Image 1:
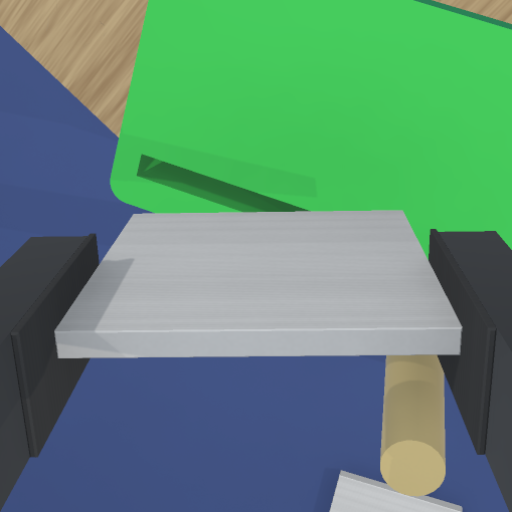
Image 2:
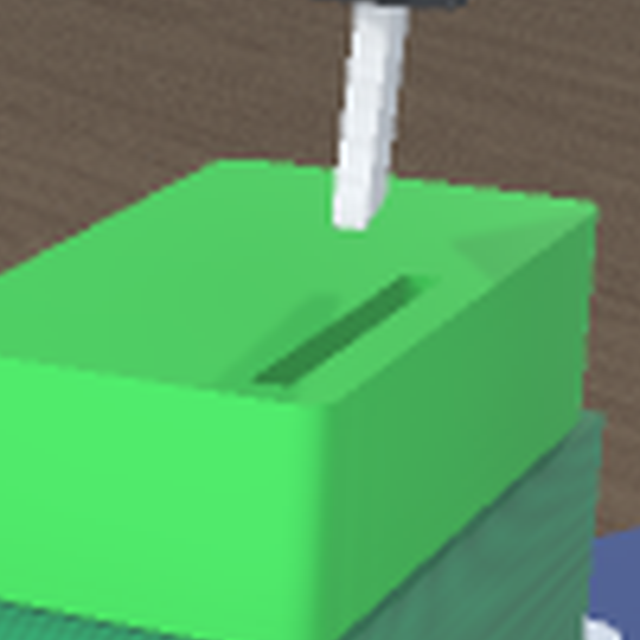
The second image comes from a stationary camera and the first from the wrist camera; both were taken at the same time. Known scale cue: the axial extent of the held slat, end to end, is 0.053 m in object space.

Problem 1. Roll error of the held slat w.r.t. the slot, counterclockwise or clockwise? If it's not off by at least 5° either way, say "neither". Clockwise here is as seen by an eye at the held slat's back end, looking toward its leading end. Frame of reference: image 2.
counterclockwise
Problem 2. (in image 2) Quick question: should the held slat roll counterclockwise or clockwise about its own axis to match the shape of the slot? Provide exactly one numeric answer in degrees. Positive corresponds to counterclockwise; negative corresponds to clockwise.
-17
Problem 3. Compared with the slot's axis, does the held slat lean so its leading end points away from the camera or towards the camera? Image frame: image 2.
towards
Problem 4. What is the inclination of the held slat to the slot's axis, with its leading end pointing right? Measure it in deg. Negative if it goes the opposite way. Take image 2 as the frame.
-3
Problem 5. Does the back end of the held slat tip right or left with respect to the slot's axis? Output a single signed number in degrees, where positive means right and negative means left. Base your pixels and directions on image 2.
3
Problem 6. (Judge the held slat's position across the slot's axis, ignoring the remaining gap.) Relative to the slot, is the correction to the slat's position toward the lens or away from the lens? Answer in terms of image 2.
Toward the lens
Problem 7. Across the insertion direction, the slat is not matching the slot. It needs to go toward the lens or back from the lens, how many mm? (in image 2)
Toward the lens, 6.5 mm.
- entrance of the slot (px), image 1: (253, 203)
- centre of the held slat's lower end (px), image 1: (267, 221)
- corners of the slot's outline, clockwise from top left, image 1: (141, 153), (376, 233), (368, 254), (136, 175)
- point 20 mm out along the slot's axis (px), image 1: (231, 227)
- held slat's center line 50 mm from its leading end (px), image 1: (258, 334)
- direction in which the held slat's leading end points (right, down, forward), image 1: [0.01, -0.32, 0.95]
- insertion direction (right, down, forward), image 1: [0.20, -0.27, 0.94]
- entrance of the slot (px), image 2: (350, 327)
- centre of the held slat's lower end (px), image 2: (359, 212)
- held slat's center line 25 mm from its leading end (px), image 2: (381, 25)
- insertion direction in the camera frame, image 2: [0.00, 0.93, 0.36]
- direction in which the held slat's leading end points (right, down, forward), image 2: [-0.08, 0.98, 0.20]
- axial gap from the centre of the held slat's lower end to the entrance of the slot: 14.2 mm
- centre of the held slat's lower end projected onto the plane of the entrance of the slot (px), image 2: (353, 313)
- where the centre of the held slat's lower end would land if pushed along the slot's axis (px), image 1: (280, 204)
